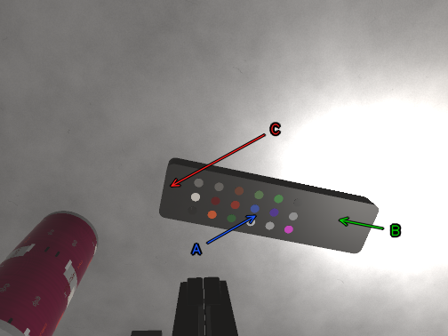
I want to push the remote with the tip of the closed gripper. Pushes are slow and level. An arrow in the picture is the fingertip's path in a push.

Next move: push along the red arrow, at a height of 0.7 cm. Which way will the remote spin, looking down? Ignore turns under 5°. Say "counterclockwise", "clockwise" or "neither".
counterclockwise
